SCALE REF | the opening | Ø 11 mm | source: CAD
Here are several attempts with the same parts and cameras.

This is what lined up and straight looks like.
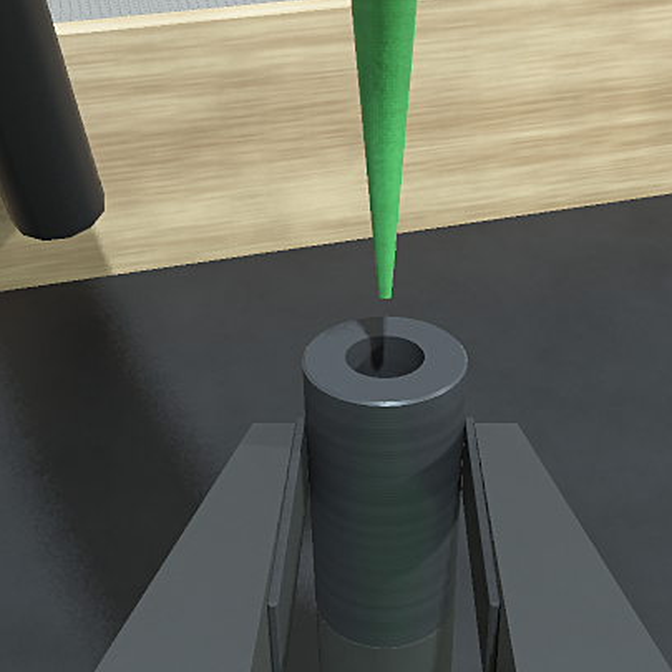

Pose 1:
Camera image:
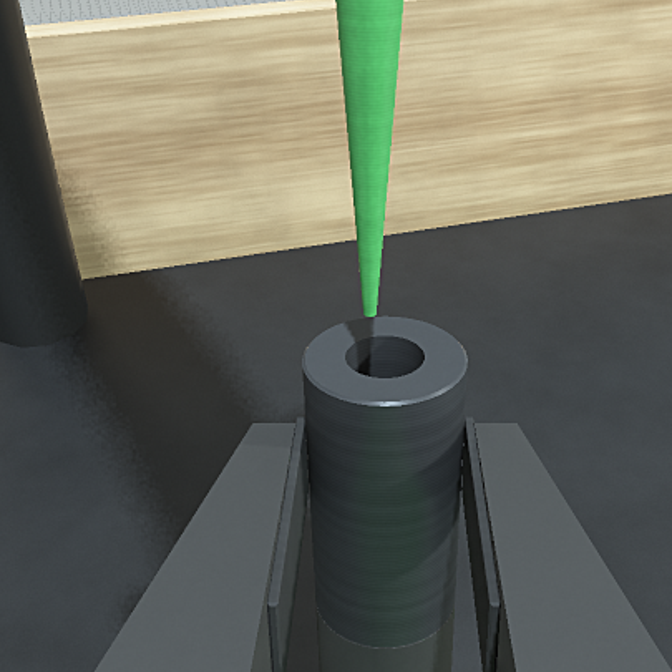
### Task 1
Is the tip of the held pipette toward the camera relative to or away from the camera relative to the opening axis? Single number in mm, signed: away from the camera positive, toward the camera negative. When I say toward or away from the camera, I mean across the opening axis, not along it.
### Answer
-1.0
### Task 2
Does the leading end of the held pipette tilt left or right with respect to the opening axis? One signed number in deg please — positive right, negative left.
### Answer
-0.5
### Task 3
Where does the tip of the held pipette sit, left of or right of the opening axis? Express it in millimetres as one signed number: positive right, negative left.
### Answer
-2.0
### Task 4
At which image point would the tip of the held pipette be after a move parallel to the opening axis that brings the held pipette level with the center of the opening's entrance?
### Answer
(370, 360)
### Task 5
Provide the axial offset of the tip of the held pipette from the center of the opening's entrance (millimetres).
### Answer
7.4 mm

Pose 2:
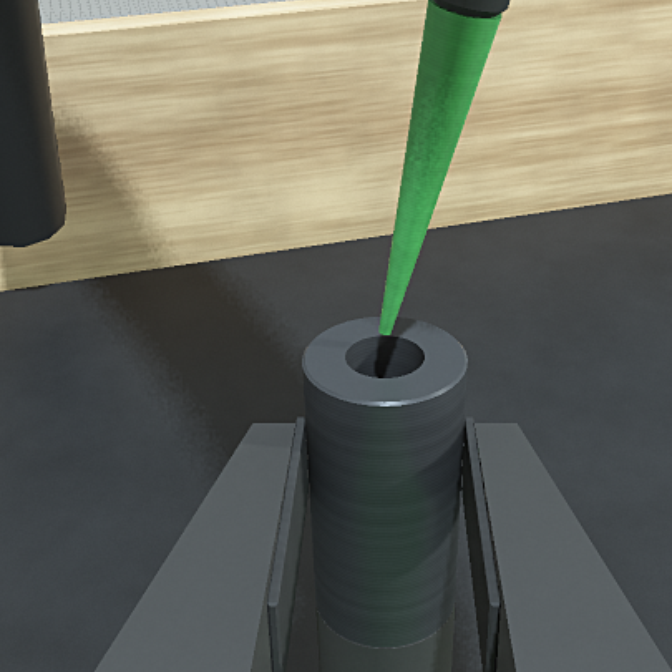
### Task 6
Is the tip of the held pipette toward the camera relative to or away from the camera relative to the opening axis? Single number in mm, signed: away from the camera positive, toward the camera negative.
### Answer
2.2
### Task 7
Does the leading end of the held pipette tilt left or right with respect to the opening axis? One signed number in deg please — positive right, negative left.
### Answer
-11.8
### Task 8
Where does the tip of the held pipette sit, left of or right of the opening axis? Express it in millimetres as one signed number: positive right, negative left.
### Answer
0.0
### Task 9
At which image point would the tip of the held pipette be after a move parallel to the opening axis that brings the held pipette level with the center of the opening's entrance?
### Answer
(384, 348)
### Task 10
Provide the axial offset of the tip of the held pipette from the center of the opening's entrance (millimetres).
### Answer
2.7 mm

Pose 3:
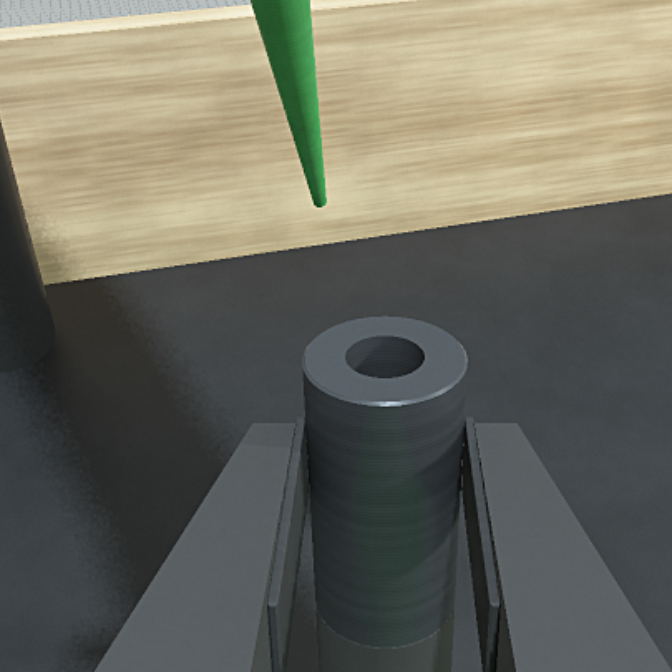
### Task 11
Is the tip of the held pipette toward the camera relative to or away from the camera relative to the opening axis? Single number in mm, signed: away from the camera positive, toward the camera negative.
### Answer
3.0
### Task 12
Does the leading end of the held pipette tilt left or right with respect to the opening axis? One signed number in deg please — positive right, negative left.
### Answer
5.8
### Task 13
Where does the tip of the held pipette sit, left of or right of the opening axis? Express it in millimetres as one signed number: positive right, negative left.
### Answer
-8.2
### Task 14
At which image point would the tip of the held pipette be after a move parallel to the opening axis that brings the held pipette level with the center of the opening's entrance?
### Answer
(326, 346)
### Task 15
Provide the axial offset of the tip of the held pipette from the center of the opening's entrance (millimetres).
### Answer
21.7 mm

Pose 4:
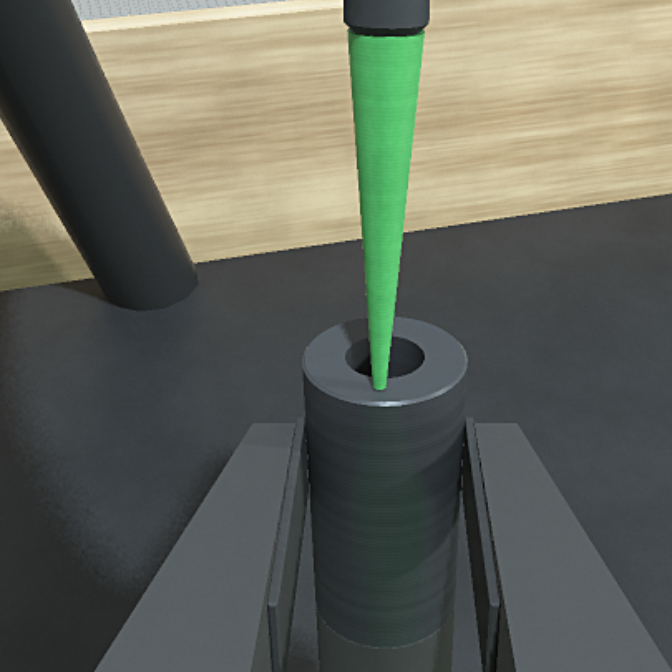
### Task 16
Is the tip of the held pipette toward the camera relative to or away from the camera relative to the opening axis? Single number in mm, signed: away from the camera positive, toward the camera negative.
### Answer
-7.8
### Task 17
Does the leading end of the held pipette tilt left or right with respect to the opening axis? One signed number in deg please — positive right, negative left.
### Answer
-1.2
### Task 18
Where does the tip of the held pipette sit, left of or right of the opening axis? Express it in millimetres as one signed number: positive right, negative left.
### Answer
-0.8
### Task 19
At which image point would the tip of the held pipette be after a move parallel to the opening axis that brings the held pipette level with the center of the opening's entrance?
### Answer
(379, 388)
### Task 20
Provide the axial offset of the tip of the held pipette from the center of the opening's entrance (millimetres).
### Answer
0.2 mm

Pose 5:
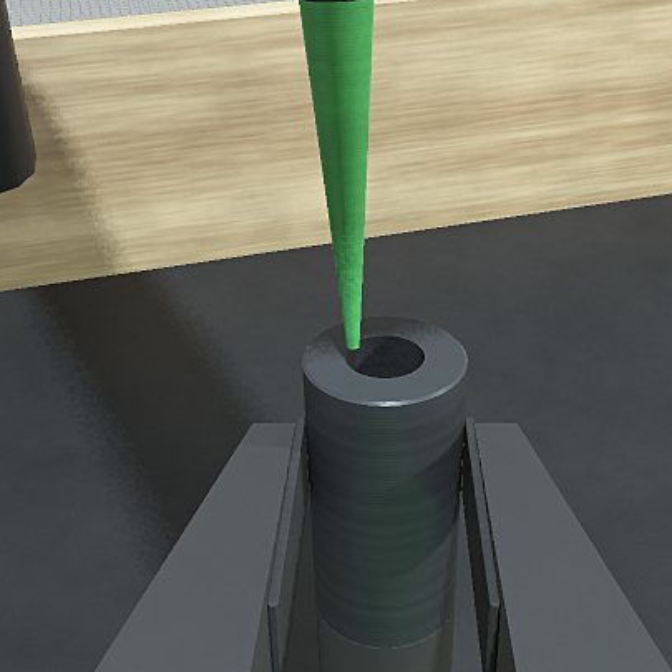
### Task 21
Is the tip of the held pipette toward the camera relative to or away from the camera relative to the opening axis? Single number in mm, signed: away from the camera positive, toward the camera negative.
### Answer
-2.1
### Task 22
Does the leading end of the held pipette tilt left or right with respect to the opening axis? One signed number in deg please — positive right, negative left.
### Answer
1.3
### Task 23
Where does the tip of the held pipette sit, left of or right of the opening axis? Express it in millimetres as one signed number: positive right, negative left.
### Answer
-4.3
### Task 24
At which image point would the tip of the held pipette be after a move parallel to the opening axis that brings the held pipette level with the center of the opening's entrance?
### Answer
(353, 364)
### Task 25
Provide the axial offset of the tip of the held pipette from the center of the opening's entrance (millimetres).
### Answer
3.0 mm

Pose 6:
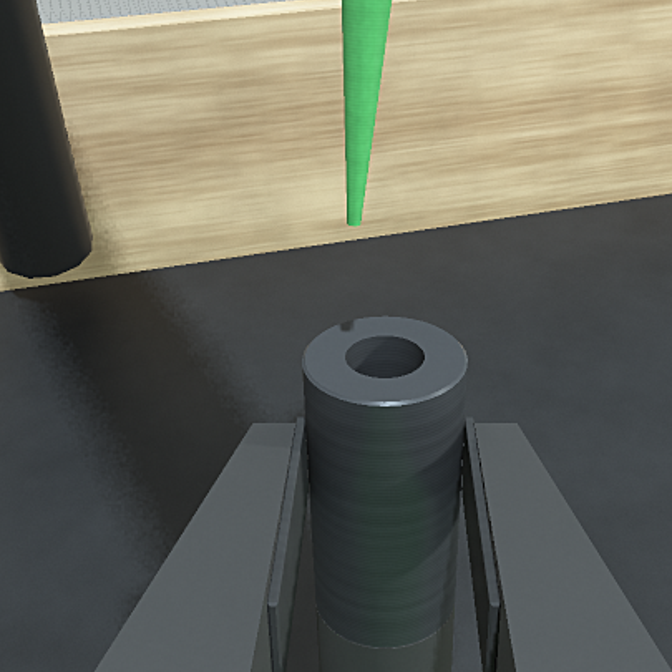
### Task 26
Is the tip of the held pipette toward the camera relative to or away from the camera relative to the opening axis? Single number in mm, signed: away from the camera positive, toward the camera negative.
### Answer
-0.5
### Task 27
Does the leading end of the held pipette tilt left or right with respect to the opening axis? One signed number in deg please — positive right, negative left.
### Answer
-4.2
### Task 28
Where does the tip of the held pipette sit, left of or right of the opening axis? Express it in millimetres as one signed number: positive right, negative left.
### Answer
-3.9
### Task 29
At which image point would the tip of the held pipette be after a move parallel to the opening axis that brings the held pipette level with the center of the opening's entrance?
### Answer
(356, 358)
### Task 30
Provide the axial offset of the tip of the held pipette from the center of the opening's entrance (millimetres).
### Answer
20.1 mm

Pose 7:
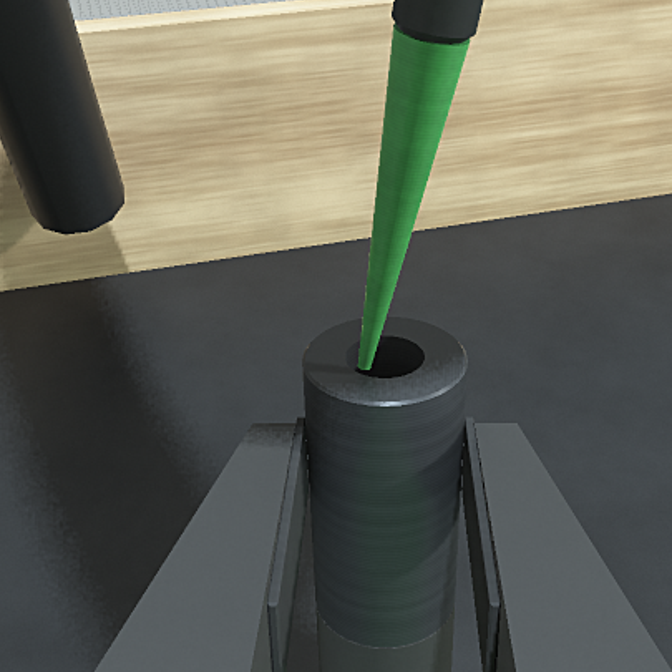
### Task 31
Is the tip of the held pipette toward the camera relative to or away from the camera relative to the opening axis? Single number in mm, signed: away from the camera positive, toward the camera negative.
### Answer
-3.9
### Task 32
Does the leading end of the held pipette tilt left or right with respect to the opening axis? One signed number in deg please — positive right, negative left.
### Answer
-10.3
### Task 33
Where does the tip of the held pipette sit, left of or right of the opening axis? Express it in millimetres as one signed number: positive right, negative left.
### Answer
-2.8
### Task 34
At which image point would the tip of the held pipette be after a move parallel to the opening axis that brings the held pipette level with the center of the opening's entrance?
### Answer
(364, 371)
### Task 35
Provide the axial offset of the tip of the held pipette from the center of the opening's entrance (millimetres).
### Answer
0.9 mm
